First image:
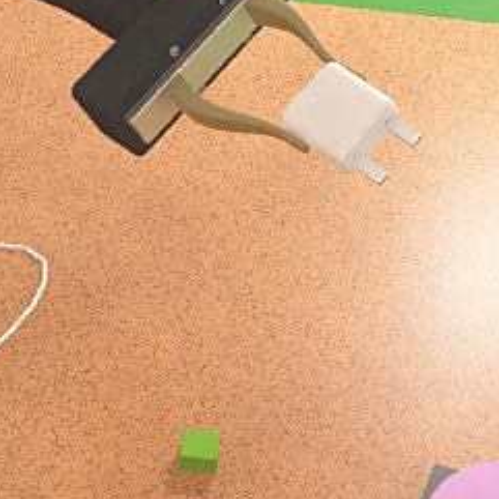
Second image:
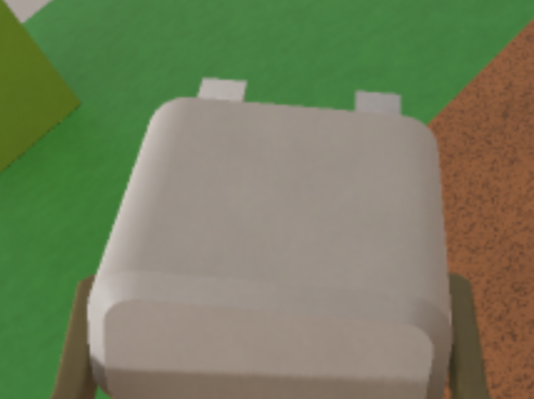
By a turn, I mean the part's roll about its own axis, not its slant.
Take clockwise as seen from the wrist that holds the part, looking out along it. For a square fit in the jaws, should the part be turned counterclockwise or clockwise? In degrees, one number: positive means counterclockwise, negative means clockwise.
4
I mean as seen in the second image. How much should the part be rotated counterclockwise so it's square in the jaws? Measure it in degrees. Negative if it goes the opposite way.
4
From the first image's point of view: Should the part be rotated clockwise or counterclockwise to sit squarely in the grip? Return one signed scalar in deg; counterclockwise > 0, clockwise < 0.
-4
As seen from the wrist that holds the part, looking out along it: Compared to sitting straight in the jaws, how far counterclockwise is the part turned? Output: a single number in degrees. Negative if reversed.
-4
